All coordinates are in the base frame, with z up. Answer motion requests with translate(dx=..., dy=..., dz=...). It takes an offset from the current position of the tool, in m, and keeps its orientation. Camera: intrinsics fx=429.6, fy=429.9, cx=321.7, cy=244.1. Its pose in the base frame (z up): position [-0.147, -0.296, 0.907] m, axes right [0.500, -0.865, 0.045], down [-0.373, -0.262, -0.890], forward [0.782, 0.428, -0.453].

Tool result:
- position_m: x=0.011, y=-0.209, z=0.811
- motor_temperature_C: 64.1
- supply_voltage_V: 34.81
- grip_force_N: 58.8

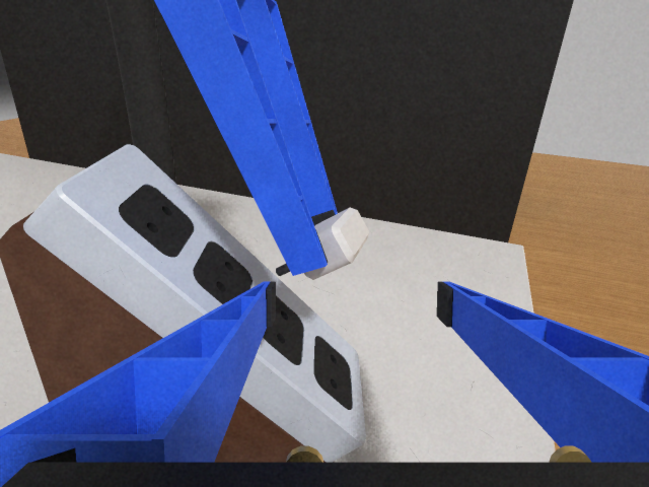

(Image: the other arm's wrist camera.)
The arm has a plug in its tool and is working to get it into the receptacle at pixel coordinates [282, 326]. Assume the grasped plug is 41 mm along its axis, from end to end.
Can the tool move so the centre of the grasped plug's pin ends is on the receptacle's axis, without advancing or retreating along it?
translate(dx=0.002, dy=-0.017, dz=-0.017)
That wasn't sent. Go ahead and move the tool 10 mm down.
translate(dx=0.000, dy=0.000, dz=-0.010)
